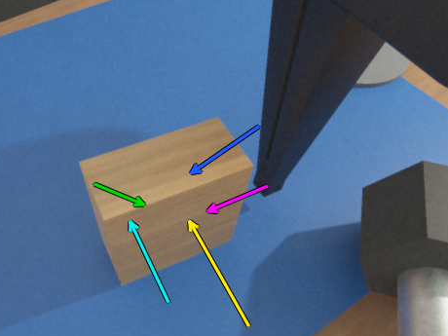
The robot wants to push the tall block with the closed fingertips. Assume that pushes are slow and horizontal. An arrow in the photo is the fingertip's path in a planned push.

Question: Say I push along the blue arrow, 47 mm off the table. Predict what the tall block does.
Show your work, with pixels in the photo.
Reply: The push goes from (258, 126) to (191, 172).
In the photo, it goes mostly left.
The center of mass is at (166, 207). Projected to the push's height, it's at (166, 189).
The push's line passes through the center of mass.
Pushing left, through the center of mass, slides it with almost no turn.
Answer: It slides along with almost no turn.
